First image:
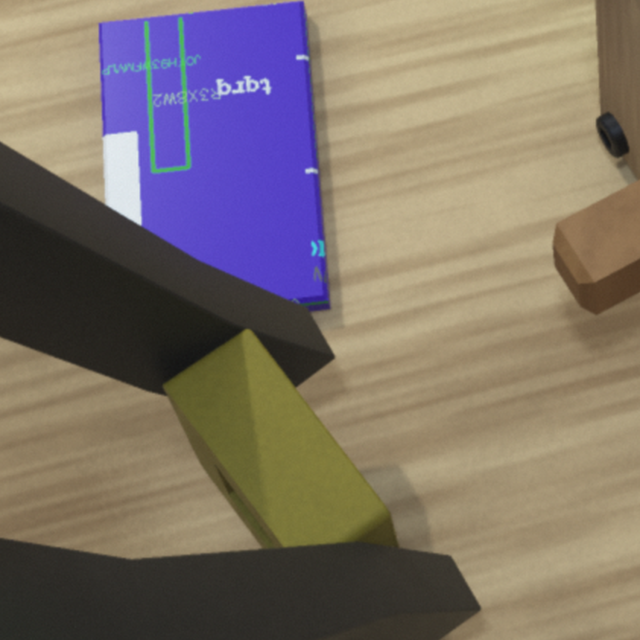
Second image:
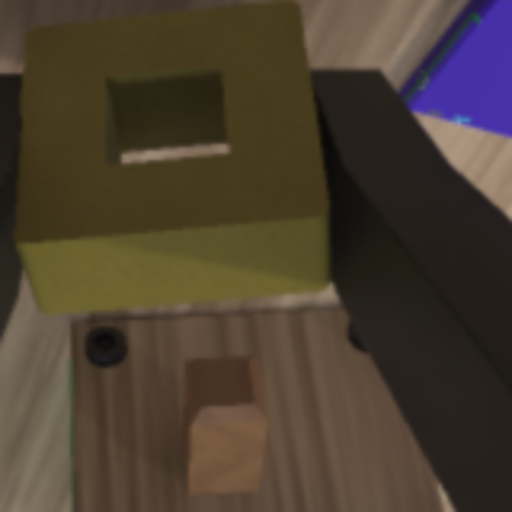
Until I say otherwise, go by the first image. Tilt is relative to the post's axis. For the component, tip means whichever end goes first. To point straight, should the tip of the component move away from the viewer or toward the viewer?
toward
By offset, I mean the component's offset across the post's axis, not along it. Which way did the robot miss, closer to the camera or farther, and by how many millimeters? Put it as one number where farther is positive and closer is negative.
-1.5 mm
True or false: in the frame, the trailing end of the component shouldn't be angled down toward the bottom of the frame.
True
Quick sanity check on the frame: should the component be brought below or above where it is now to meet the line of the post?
Above
